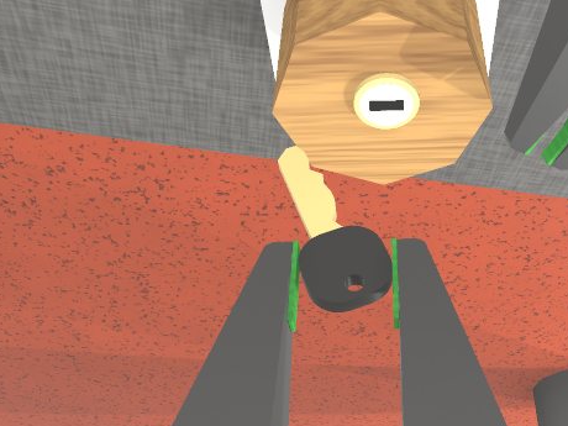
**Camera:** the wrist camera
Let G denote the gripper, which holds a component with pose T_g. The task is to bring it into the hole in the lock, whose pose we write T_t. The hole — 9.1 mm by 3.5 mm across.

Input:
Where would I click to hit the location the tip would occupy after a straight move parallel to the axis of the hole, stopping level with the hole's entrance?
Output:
[297, 84]
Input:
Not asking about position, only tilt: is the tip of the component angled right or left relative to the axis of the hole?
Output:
left
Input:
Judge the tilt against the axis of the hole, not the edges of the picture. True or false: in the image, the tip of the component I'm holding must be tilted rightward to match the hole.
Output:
True
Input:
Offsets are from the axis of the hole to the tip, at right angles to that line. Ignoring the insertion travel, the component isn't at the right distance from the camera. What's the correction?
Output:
Move it farther from the camera.
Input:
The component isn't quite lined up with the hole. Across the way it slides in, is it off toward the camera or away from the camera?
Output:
toward
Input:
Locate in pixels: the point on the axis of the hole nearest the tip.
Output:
[388, 171]
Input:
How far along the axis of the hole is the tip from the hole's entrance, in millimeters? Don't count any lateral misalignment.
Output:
23.8 mm
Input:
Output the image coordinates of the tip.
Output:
[291, 151]
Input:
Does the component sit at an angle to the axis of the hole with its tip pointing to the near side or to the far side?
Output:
far side
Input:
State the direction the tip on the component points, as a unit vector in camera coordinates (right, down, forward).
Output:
[-0.37, -0.75, 0.54]
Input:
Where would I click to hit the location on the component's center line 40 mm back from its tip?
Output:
[351, 279]
